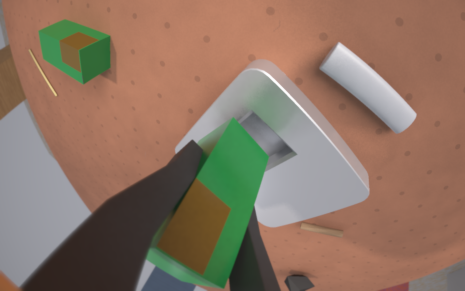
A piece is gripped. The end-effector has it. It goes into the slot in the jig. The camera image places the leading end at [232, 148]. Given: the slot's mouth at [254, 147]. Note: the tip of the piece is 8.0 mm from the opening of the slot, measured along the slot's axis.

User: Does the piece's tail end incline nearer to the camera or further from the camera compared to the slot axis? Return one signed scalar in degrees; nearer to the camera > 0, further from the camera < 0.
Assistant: 3

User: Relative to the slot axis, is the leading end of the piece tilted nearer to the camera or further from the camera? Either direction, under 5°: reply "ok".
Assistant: ok

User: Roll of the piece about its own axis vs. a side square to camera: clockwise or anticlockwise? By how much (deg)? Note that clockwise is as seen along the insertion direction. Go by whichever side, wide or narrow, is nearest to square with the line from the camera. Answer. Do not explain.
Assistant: Clockwise, 26°

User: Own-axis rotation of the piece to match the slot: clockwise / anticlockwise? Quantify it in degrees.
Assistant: Anticlockwise, 8°

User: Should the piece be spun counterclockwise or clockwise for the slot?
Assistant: Counterclockwise
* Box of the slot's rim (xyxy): [219, 114, 292, 173]
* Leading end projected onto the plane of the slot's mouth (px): [238, 138]
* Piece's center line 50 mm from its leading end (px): [191, 228]

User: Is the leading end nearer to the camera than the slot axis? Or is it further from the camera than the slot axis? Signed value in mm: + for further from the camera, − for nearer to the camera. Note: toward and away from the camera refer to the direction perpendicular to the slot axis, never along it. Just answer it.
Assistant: 0.0
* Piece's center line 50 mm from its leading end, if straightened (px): [186, 228]
